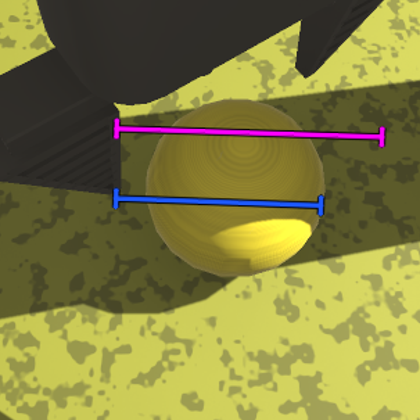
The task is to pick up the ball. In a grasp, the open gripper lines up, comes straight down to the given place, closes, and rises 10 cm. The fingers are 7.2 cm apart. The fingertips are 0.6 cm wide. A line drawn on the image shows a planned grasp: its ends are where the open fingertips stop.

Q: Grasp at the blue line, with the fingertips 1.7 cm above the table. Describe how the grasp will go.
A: It's held firmly, and lifts cleanly.
